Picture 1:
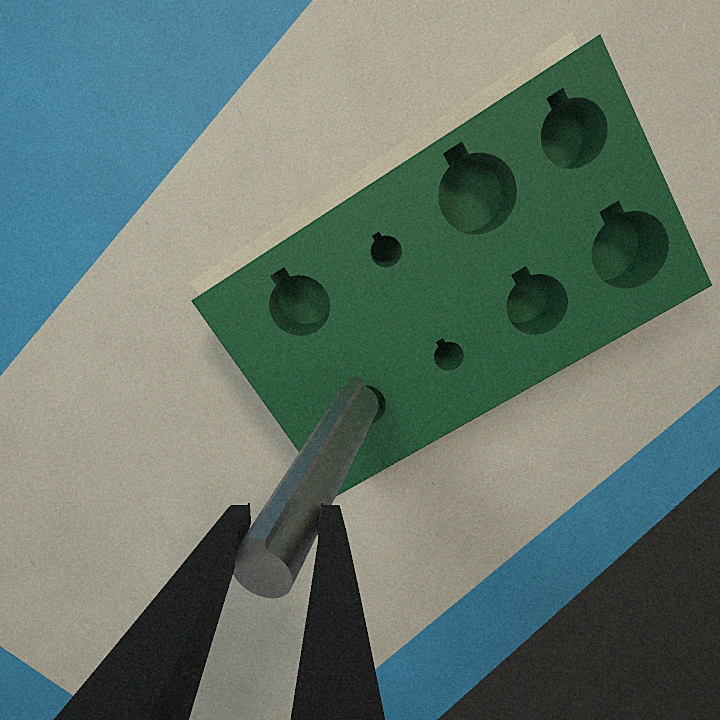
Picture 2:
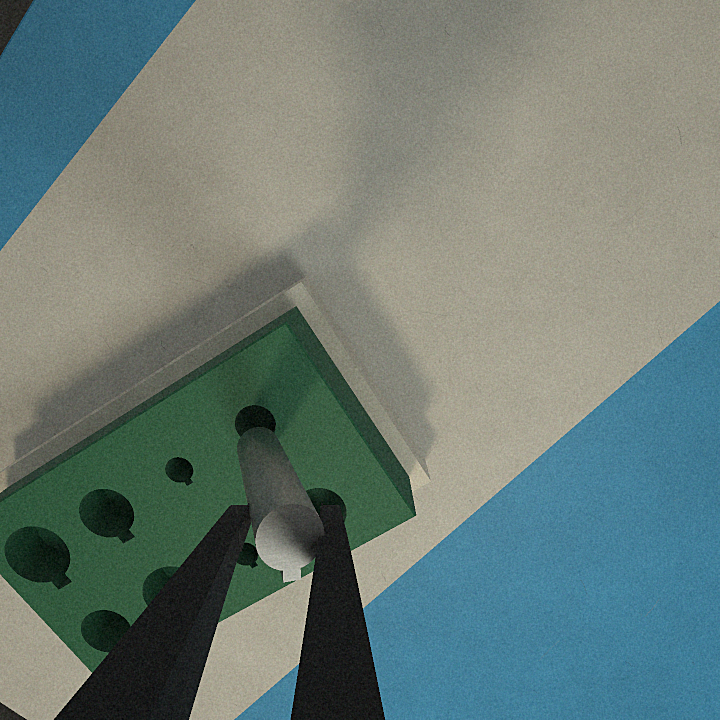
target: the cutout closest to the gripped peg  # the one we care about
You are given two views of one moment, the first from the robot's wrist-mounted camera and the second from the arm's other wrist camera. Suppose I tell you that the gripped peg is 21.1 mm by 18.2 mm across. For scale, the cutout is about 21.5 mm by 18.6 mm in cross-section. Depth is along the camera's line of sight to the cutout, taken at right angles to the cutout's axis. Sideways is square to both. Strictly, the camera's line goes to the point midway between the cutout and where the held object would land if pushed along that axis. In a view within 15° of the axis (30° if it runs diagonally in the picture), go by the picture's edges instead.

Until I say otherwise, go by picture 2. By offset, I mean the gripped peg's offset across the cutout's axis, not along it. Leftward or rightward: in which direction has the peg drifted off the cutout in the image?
Rightward
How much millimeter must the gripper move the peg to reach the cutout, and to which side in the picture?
5.5 mm to the left
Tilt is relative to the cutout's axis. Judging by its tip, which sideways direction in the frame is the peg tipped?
Left
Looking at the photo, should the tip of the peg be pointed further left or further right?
It should be pointed further right.
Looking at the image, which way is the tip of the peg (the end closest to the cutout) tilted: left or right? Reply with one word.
left
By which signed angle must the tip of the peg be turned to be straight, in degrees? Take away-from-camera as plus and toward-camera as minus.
-15.7°
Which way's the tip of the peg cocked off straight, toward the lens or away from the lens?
Away
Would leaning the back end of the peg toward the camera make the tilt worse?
Yes
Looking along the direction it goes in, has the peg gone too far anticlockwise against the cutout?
No
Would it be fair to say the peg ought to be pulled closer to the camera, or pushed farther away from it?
pulled
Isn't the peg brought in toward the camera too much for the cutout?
No
